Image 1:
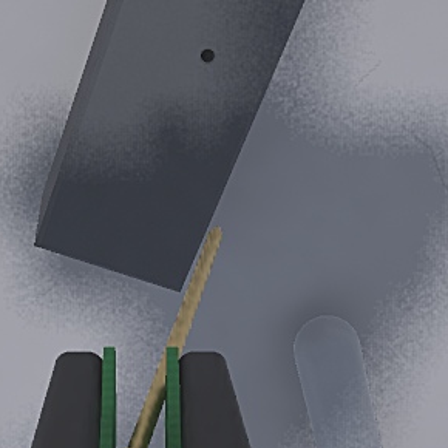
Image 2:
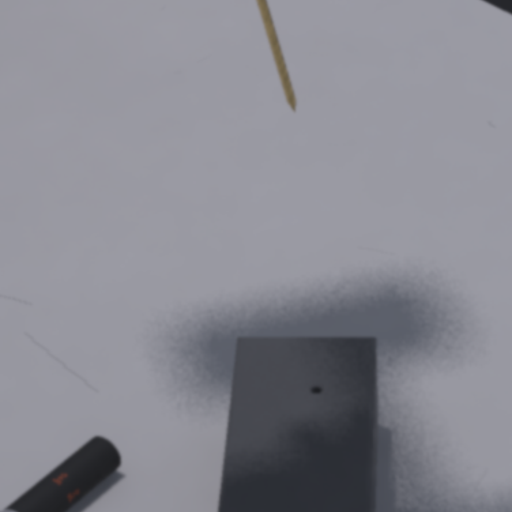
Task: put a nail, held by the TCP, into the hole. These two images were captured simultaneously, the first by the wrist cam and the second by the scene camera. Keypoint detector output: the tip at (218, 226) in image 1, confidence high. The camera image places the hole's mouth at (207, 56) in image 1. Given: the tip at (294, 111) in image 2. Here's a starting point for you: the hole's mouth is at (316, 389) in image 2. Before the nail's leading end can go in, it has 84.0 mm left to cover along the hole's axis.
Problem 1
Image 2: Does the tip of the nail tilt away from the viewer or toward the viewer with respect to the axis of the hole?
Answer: Away

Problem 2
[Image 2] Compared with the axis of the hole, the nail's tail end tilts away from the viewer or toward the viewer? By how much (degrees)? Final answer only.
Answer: Toward, 3°

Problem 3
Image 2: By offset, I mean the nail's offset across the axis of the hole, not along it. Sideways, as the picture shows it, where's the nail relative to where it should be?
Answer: Too far left

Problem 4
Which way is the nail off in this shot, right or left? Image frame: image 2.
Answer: It's off to the left.
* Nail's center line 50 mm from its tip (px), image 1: (152, 406)
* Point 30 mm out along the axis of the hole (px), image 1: (215, 106)
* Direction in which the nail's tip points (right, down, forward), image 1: [0.21, -0.56, 0.80]
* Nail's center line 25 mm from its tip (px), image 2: (268, 24)
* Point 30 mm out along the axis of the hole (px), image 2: (312, 296)
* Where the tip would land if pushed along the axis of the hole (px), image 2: (306, 389)
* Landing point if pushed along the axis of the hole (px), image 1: (196, 52)

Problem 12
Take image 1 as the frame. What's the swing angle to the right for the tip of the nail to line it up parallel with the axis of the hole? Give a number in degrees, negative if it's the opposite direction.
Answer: -12
